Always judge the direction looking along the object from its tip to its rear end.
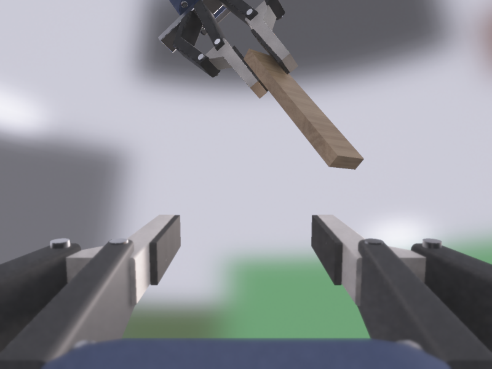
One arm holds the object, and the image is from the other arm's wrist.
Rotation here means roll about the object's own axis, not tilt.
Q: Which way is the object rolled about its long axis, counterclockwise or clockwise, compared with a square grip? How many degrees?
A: 27 deg counterclockwise

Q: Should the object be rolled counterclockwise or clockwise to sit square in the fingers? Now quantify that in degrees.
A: 27 deg clockwise
